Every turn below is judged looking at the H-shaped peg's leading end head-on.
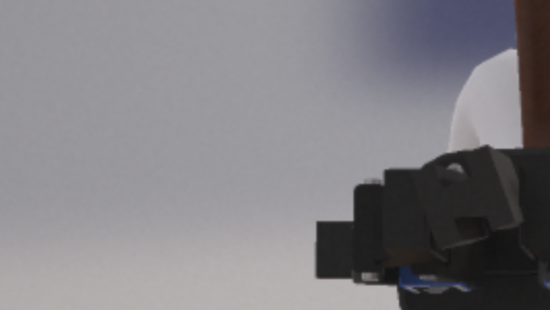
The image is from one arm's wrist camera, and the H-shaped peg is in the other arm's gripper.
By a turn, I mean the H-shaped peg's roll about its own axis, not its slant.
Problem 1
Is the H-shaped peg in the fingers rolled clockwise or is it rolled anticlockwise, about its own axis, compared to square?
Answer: anticlockwise
